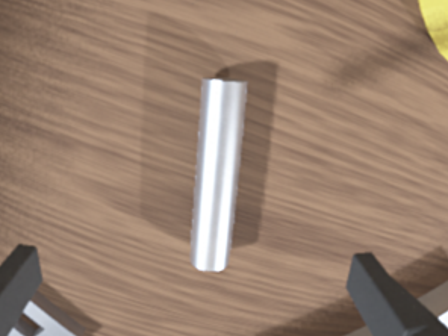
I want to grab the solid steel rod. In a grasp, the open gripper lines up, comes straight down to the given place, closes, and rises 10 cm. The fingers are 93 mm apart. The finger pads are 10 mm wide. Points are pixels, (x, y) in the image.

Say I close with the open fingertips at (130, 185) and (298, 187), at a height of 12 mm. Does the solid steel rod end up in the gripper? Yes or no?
Yes
